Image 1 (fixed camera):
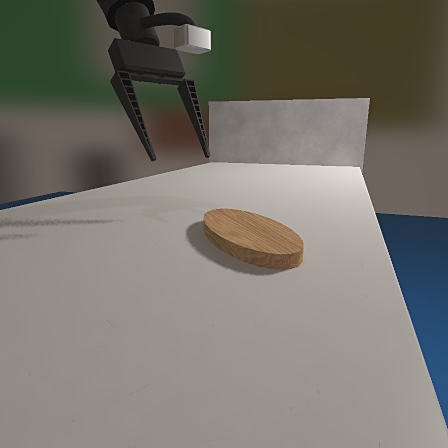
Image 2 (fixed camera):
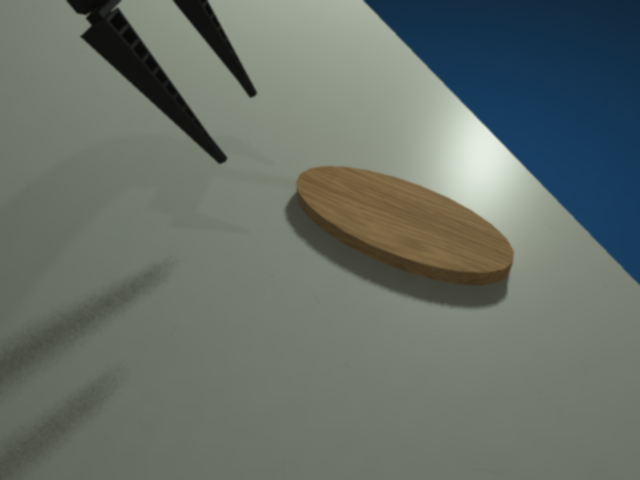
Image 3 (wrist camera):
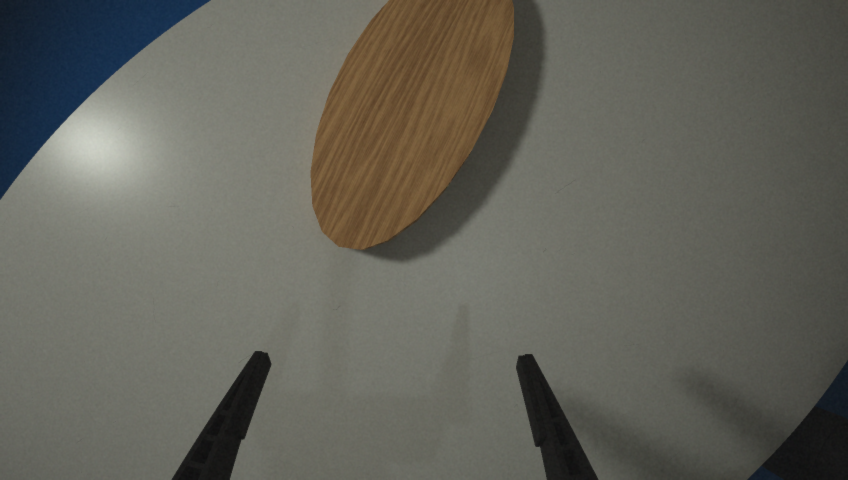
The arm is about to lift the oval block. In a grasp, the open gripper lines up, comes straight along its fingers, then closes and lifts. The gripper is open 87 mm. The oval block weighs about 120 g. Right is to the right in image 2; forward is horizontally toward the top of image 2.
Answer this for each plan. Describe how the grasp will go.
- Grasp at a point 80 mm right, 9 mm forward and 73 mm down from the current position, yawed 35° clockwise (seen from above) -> It's held firmly, and lifts cleanly.
